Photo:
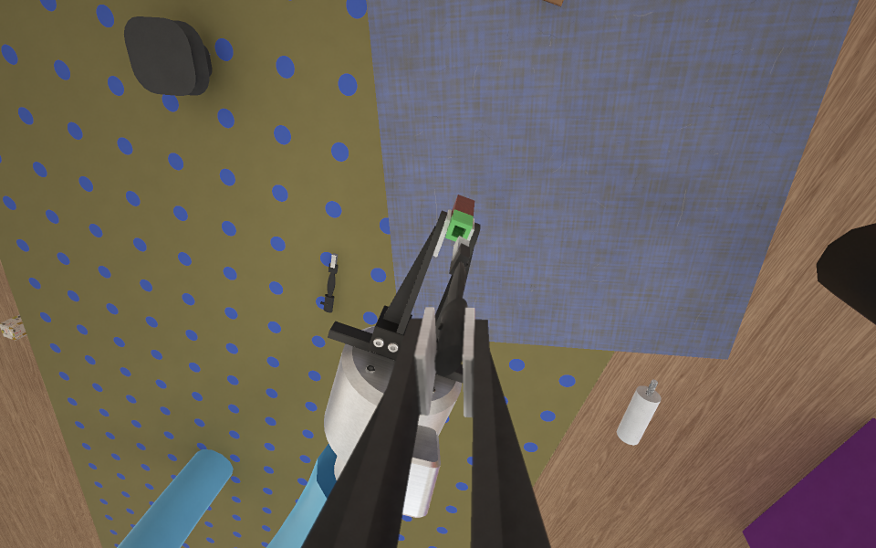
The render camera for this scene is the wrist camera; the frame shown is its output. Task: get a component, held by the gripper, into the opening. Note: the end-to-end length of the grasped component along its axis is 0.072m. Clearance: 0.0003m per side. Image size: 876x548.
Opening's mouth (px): [458, 232]
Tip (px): [461, 242]
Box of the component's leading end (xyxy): [453, 235, 469, 249]
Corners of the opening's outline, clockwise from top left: [455, 225], [466, 229], [462, 239], [451, 235]
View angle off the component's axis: 22 degrees
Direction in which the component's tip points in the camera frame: [0.10, -0.45, 0.89]
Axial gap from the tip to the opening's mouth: 15.3 mm
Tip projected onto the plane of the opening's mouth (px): [463, 228]
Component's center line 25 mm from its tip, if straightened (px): [457, 273]
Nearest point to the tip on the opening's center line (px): [456, 247]
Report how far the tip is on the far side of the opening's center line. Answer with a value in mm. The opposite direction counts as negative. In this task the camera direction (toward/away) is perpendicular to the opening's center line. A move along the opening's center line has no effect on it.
-2.3
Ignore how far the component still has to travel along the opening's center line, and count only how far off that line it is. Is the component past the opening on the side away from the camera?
No
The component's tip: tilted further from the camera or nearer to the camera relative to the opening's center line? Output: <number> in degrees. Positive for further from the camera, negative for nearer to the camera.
2
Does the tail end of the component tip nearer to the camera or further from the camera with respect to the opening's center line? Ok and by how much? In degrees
Nearer, 2 degrees
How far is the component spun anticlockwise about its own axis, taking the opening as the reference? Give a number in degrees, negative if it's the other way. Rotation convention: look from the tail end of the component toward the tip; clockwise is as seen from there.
-7
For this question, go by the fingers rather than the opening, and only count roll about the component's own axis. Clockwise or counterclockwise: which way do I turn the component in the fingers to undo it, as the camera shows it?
counterclockwise
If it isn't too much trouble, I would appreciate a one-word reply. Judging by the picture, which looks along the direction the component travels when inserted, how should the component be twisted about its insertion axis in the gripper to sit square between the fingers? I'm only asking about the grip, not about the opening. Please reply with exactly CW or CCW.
CCW
